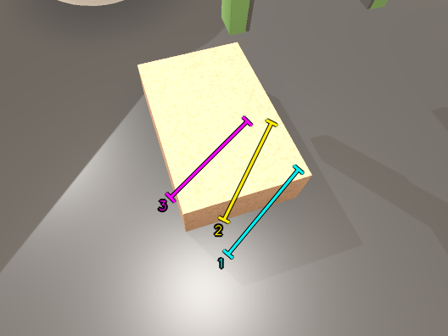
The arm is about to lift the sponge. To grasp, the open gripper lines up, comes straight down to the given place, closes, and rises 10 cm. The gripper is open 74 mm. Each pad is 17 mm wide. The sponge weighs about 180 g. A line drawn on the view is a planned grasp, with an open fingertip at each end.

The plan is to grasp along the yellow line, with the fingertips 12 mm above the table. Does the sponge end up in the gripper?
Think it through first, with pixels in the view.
Open fingertips: (223, 219) and (271, 122)
Way in: a finger hits the sponge at (270, 102).
Answer: No.
